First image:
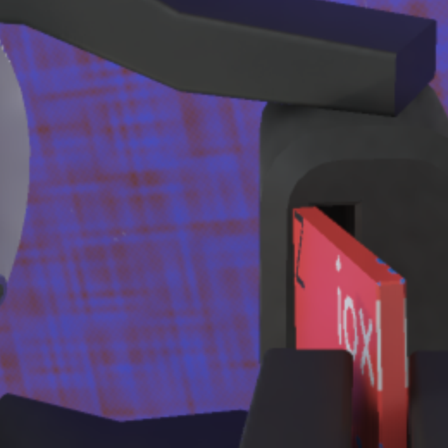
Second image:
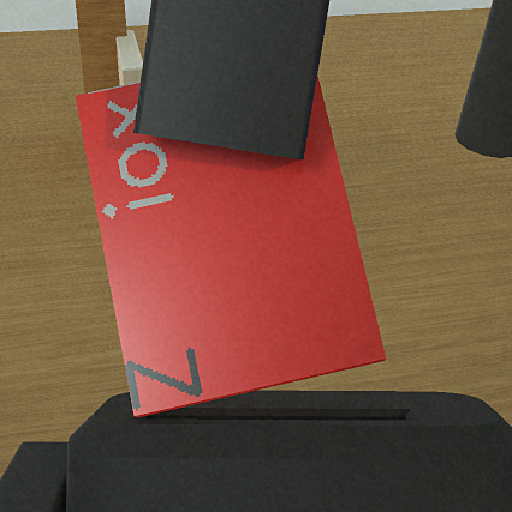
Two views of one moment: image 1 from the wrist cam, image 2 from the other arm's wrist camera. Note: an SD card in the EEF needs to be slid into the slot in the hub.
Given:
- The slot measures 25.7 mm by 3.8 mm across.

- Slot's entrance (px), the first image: (334,332)
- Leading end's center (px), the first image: (306,335)
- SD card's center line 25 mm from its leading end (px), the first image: (370,423)
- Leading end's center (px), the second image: (261,388)
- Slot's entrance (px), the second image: (276,413)
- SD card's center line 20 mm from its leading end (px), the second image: (218,186)
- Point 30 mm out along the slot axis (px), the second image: (279,108)
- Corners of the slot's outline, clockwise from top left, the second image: (147,408), (405,410), (411,419), (140,417)
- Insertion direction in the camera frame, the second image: [-0.01, 1.00, -0.05]
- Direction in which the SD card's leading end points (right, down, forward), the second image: [0.22, 0.96, -0.19]
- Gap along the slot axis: 3 mm
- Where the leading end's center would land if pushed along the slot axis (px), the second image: (261,420)
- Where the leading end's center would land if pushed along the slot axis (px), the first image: (305,320)
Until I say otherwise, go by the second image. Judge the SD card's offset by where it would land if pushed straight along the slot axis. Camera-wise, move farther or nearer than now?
Farther
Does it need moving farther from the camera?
Yes.
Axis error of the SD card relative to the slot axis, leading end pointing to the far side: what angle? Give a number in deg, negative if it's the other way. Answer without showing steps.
-9
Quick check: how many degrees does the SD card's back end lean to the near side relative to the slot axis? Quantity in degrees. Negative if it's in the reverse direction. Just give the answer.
-9
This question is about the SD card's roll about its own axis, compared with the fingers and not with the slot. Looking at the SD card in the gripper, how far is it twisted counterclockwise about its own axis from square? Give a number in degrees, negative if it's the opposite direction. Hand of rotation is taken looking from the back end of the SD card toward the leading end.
3
